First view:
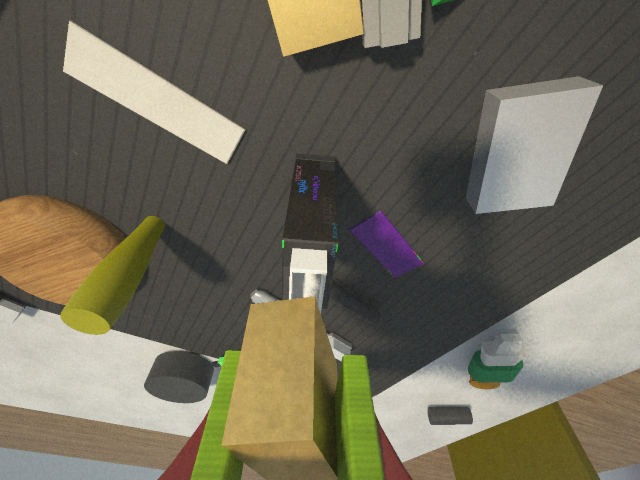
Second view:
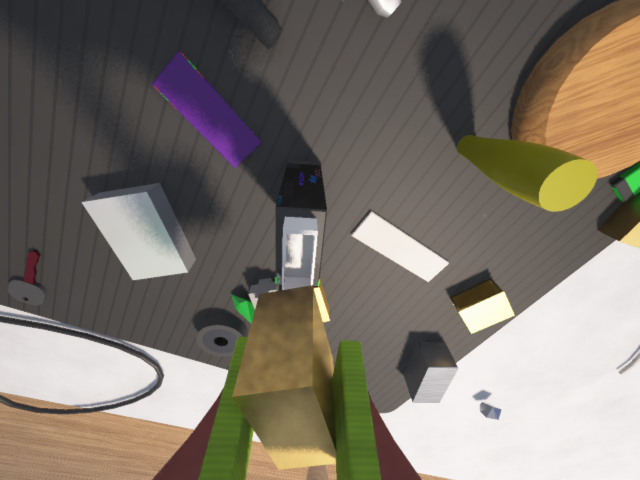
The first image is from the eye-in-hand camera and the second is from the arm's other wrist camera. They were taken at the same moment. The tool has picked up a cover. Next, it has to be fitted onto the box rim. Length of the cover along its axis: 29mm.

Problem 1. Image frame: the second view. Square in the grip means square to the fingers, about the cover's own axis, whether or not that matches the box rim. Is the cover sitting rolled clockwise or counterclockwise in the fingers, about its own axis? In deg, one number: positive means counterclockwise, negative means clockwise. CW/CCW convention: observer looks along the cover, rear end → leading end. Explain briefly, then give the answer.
Across its leading end, its midline runs from (275, 332) to (323, 324)
Square in the fingers, that would run from (274, 327) to (324, 329)
So it's rolled about 15° counterclockwise
So: 15
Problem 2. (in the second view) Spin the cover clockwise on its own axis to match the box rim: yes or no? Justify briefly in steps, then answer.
Across its leading end, its midline runs from (275, 332) to (323, 324)
Matched to the box rim, that would run from (274, 327) to (324, 329)
So it's rolled about 16° counterclockwise
So: yes
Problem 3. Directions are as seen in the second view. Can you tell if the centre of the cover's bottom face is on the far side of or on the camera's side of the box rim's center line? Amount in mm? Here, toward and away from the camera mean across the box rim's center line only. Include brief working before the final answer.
The second view: leading end at (299, 328), box rim at (298, 265)
The first view: leading end at (298, 336), box rim at (305, 298)
Let g be the gap along the axis, d the offset away from the second view's camera, and s the offset to the right in the second view
s ≈ 1.3 mm
In the second view it looks 19.8 mm out along the axis: 0.59 g + 0.81 d - 0.01 s = 19.8
In the first view it looks 10.2 mm out along the axis: 0.78 g - 0.62 d - 0.01 s = 10.2
Solving: g = 20.6 mm, d = 9.5 mm
So: far side, 9.5 mm
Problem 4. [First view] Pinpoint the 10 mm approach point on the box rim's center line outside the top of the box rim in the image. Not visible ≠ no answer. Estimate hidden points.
(304, 323)
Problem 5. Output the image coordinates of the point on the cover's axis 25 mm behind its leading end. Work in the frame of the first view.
(292, 443)
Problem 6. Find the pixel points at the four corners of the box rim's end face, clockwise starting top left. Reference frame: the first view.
(290, 268), (327, 270), (319, 324), (288, 322)
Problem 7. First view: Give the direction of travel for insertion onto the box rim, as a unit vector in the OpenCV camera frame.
[0.01, -0.65, 0.76]
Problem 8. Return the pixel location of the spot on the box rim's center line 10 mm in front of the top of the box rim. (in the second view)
(297, 283)
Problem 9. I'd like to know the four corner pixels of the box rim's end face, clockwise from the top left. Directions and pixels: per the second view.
(282, 229), (317, 231), (311, 295), (281, 294)
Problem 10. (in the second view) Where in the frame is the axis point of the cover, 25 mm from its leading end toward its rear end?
(294, 413)
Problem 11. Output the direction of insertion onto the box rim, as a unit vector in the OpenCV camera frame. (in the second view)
[-0.04, -0.51, 0.86]
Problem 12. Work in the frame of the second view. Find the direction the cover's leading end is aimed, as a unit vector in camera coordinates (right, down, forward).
[-0.02, -0.50, 0.86]
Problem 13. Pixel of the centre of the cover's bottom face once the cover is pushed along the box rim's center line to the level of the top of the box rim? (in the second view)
(301, 285)
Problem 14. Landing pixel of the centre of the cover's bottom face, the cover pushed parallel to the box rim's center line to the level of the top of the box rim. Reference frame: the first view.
(303, 280)
